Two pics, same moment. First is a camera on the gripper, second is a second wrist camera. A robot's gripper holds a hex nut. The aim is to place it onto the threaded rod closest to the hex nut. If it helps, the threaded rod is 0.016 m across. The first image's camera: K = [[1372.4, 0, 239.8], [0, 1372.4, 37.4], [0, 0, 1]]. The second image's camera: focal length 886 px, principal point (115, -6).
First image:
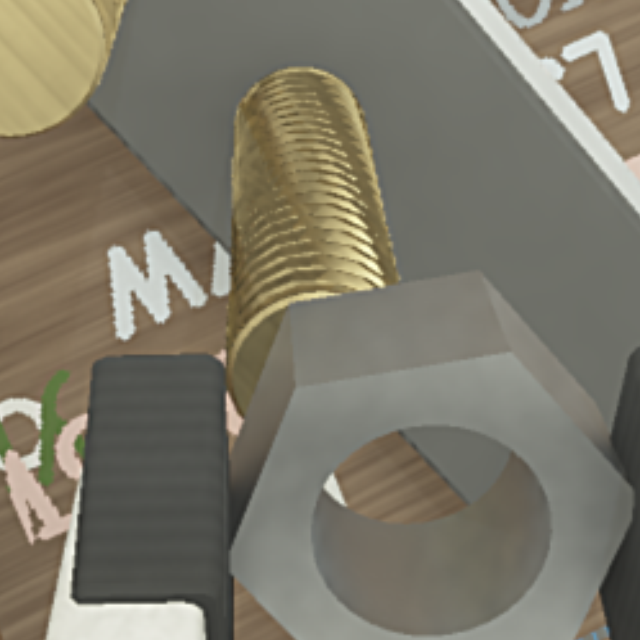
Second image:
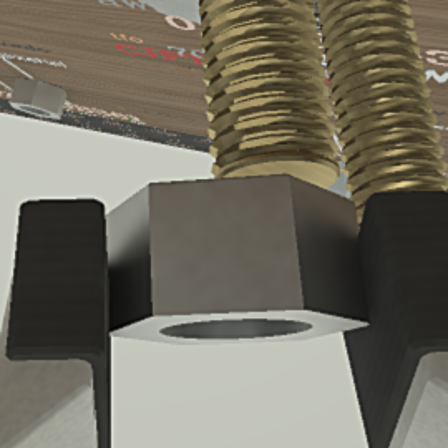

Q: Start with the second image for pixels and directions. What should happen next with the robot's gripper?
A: Tilt the hex nut's tail end 4° closer to the camera, pivoting on its leading end. Move the hex nut 6 mm right and 4 mm farther from the camera. Then slide it straight on.
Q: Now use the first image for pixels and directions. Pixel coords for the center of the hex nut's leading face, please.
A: (408, 430)
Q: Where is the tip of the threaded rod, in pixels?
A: (320, 378)
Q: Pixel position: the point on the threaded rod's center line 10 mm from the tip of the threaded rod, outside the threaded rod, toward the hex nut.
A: (327, 451)
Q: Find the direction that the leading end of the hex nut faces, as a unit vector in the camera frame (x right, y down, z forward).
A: [0.00, -0.25, 0.97]
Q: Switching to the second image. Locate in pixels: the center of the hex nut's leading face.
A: (226, 207)
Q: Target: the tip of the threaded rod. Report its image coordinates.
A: (277, 182)
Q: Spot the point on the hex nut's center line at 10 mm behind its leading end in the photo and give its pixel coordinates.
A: (232, 295)
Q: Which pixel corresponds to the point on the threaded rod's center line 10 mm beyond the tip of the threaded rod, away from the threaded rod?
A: (287, 264)
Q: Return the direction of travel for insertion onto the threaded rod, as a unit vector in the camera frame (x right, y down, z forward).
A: [-0.02, -0.85, 0.52]
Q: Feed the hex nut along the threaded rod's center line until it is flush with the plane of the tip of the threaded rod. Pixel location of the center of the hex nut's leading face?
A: (223, 176)
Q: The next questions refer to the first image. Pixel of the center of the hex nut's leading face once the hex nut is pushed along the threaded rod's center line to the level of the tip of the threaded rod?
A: (404, 403)
